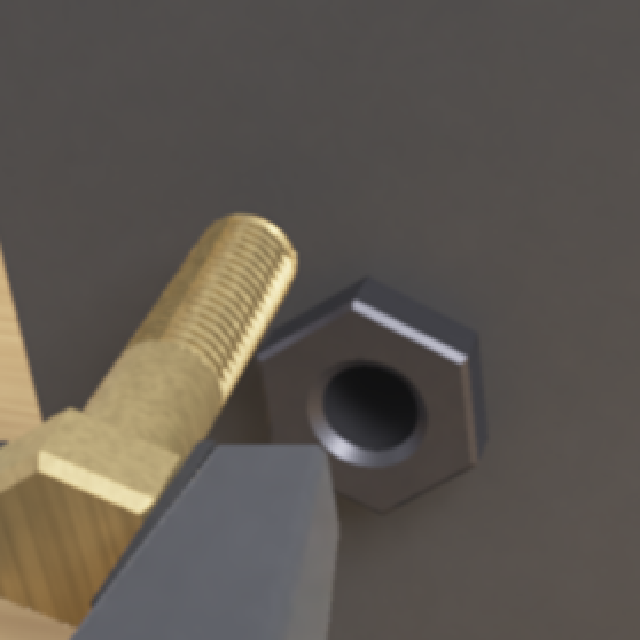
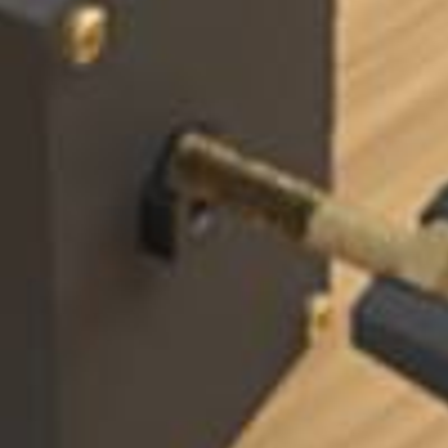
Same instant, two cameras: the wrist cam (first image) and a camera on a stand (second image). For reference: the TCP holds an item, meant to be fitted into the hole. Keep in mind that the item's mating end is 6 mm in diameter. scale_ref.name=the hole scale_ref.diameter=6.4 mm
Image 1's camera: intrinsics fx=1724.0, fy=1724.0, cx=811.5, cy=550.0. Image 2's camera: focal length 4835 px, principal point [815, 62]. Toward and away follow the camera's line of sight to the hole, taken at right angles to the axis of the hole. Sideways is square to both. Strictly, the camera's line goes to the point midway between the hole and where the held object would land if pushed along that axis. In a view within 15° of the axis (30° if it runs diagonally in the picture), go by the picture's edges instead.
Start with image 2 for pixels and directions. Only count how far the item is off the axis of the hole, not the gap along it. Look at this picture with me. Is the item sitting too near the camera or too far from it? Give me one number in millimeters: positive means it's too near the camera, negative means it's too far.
+12.2 mm
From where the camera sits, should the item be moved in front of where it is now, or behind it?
behind
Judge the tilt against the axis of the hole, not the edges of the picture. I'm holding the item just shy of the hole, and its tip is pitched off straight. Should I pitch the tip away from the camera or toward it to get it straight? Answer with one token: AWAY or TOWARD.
AWAY
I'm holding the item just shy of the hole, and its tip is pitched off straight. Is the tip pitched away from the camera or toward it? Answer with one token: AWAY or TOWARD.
TOWARD
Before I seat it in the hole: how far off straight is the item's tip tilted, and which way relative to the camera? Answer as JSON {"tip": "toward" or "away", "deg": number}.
{"tip": "toward", "deg": 3}
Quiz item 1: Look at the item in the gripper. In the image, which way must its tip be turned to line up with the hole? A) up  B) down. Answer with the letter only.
B
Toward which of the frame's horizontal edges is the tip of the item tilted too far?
Toward the top edge
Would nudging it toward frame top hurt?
Yes
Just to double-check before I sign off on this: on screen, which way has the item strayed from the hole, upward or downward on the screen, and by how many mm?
Upward, 3.0 mm
